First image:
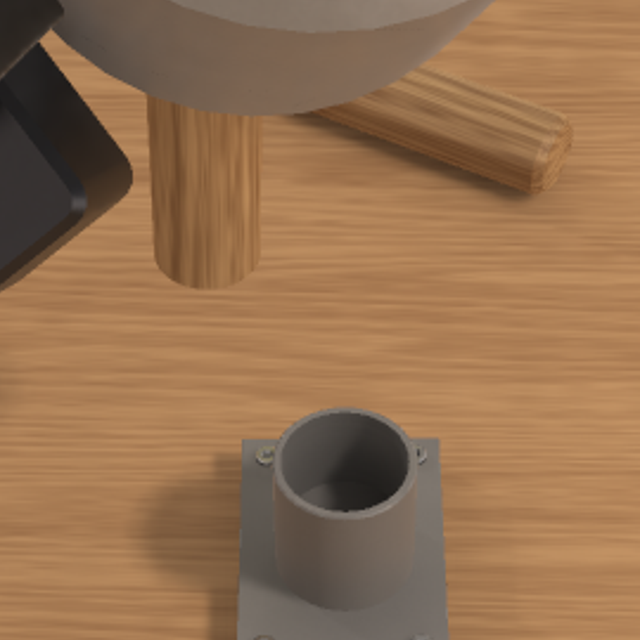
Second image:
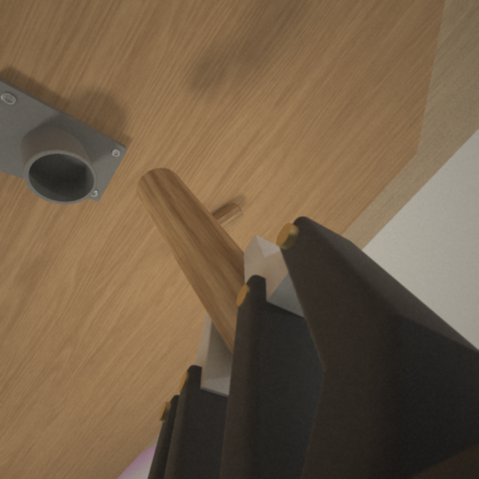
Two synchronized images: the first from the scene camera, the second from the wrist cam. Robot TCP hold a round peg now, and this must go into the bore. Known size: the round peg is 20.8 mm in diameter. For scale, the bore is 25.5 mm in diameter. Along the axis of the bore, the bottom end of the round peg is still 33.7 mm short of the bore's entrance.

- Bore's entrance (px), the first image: (344, 461)
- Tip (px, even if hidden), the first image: (207, 258)
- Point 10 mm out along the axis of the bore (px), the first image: (344, 428)
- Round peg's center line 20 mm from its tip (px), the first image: (205, 183)
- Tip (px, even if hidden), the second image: (158, 186)
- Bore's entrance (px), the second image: (63, 179)
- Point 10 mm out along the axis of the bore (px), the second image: (67, 189)
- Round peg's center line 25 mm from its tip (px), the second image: (180, 217)
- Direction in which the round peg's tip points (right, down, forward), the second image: [-0.56, -0.63, 0.53]
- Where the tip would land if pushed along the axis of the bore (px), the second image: (135, 157)
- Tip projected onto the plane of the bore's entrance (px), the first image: (214, 372)

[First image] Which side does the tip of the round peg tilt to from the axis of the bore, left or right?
Left

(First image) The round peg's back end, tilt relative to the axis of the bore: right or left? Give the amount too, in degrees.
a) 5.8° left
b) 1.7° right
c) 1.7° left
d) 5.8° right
b

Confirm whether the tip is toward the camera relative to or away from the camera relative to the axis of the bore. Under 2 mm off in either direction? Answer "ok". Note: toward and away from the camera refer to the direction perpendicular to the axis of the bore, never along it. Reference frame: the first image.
Away

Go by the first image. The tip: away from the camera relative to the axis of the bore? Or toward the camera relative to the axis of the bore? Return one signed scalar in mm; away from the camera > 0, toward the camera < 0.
24.6

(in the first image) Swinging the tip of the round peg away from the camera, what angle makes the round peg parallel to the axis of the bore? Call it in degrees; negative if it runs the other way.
0.3
